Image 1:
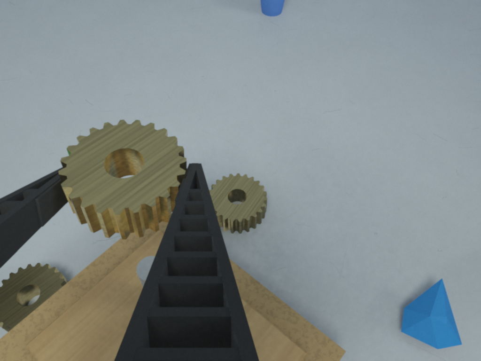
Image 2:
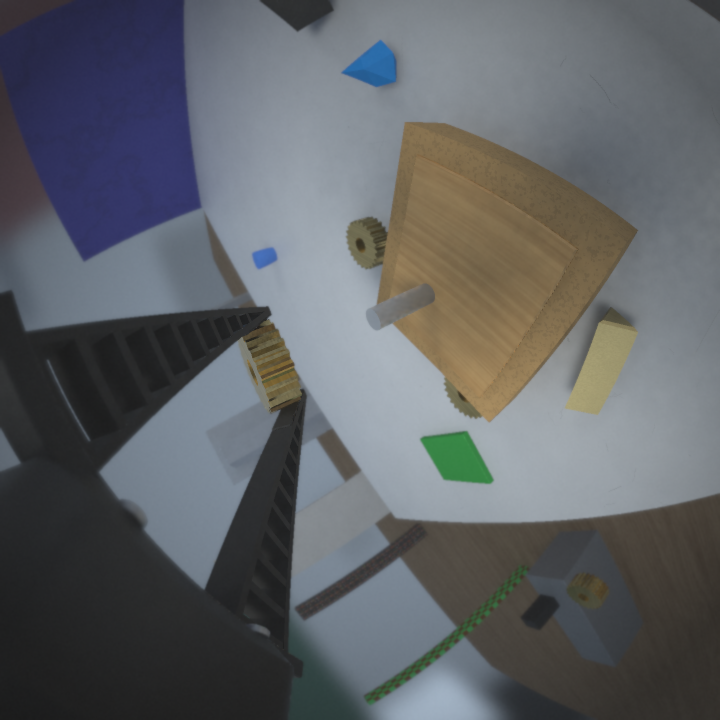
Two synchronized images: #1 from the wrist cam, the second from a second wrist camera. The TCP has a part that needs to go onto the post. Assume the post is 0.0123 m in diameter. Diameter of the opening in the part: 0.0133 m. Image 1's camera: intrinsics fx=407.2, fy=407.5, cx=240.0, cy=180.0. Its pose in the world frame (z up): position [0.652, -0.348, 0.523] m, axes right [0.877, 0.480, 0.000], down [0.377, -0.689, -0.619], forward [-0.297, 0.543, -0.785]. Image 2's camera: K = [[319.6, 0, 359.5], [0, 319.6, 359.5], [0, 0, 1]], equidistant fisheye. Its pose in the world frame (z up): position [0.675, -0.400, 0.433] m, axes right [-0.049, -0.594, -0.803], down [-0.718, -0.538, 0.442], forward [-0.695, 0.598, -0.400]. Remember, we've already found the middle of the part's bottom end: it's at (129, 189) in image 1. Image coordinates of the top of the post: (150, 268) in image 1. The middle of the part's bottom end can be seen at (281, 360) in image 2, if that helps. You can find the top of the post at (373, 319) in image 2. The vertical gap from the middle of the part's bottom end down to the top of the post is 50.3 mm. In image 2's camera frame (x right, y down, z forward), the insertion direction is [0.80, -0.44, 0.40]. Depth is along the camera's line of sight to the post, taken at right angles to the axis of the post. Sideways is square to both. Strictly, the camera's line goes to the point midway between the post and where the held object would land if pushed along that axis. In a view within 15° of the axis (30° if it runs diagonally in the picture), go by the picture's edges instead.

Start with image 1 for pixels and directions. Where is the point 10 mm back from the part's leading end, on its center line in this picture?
(126, 172)
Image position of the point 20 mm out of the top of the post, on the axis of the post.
(141, 246)
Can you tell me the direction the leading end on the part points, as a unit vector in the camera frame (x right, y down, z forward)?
[-0.09, 0.61, 0.79]
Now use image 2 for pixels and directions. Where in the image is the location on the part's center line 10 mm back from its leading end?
(262, 368)
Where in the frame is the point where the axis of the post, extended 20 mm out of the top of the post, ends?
(340, 335)
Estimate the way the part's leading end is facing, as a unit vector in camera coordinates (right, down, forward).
[0.83, -0.36, 0.43]
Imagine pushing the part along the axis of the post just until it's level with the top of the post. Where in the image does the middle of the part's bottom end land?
(365, 318)
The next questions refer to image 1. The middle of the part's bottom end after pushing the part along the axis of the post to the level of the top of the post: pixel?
(153, 254)
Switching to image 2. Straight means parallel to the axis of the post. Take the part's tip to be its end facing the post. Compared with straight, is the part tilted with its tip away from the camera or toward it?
It's tilted with its tip away from the camera.
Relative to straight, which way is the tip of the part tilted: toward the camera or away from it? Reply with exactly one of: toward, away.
away
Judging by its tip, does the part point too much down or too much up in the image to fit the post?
down
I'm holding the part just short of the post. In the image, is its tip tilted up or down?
Down
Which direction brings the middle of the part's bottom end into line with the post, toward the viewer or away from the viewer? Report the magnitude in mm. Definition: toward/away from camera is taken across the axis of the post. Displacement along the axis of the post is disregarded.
7 mm toward
